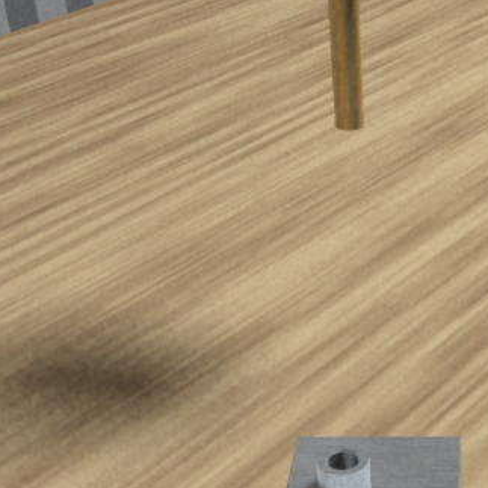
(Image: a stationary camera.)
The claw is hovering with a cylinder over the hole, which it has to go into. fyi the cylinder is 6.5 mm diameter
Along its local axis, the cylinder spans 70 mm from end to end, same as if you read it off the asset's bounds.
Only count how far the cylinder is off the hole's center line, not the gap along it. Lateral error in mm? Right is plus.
7.2 mm
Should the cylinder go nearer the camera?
Yes
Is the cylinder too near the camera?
No
